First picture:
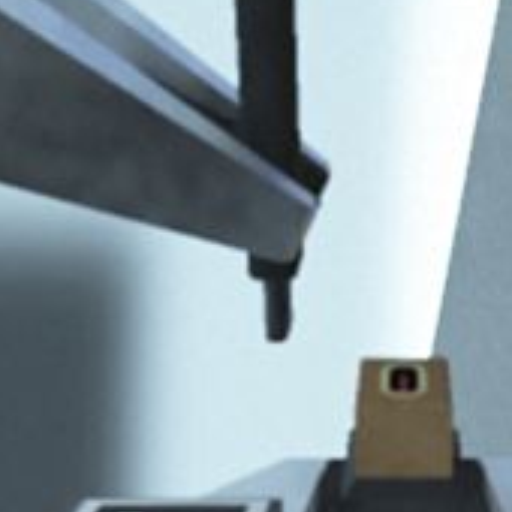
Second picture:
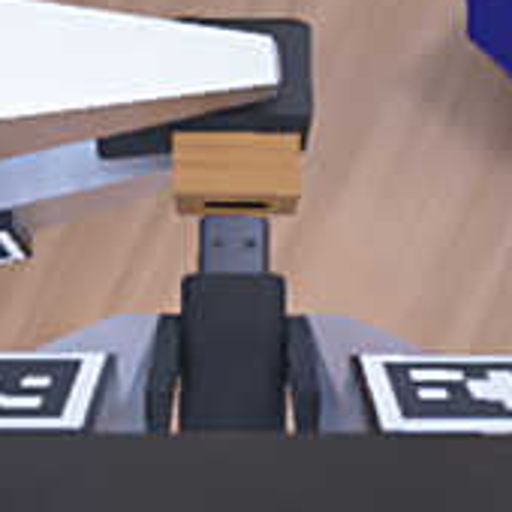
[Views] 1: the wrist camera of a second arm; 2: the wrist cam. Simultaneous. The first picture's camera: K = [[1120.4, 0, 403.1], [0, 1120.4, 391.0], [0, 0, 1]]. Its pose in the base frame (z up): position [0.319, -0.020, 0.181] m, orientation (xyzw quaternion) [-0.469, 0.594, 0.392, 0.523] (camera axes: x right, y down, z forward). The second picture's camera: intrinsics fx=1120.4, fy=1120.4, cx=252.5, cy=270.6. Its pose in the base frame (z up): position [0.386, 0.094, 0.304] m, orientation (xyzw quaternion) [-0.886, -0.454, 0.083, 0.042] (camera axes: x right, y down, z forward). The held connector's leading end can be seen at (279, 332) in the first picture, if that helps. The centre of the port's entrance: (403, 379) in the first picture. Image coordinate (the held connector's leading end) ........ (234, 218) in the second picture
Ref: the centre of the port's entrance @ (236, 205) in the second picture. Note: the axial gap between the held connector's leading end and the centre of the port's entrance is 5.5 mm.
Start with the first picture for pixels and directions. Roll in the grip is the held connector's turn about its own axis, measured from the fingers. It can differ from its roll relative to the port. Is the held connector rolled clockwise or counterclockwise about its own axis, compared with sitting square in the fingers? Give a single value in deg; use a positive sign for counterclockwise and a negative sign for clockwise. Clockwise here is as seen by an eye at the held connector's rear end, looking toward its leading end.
1
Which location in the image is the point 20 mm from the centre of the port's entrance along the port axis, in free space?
(403, 196)
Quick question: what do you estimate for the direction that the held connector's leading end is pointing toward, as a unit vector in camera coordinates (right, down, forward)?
[0.00, 0.94, 0.35]
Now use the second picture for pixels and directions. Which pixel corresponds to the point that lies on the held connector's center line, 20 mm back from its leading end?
(232, 389)
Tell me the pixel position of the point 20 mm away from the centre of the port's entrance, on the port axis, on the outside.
(235, 358)
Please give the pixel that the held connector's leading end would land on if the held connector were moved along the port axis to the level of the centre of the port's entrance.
(234, 173)
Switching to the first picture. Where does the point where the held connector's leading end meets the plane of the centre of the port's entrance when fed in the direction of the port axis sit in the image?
(281, 380)
